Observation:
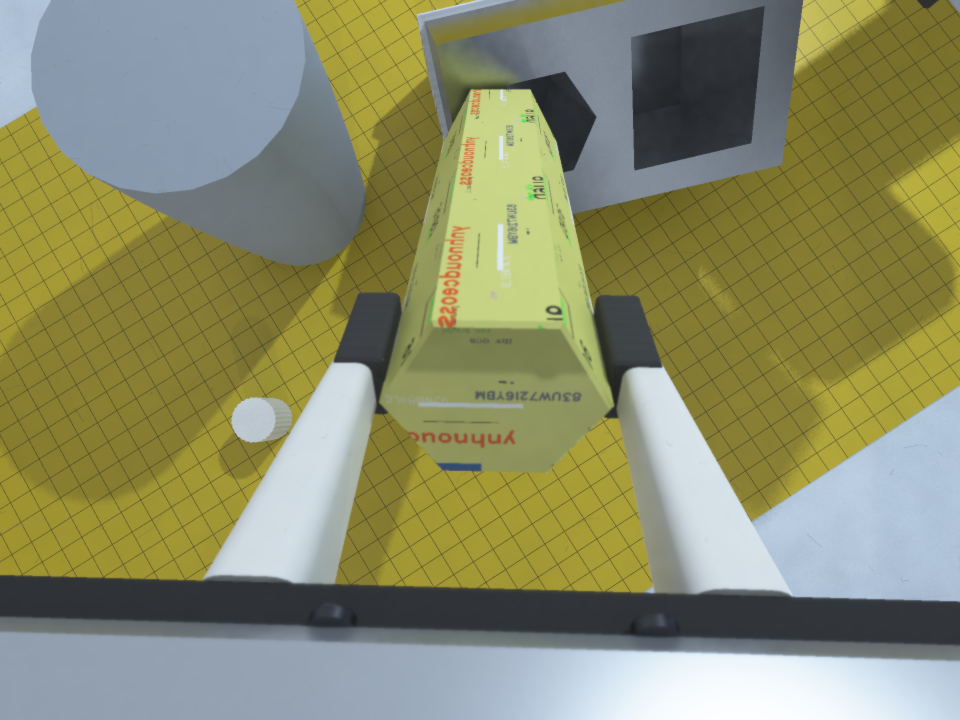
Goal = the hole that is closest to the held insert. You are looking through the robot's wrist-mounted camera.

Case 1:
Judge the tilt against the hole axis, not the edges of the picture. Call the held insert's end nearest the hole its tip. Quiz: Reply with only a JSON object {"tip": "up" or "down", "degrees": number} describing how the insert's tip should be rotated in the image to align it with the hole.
{"tip": "down", "degrees": 3}
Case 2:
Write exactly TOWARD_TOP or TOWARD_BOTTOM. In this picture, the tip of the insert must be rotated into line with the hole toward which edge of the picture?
TOWARD_BOTTOM
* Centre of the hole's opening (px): (542, 129)
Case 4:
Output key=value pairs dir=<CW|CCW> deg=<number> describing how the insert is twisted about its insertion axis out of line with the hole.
dir=CW deg=10
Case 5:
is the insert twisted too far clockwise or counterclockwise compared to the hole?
clockwise
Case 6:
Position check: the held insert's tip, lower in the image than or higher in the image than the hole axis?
Lower
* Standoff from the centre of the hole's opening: 5.0 mm
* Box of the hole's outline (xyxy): [490, 73, 593, 180]
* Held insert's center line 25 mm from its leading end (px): (499, 166)
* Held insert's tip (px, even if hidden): (499, 141)
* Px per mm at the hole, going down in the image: 2.8
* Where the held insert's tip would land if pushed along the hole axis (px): (497, 137)
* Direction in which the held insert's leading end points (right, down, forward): [0.03, -0.62, 0.78]
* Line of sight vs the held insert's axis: 18 degrees
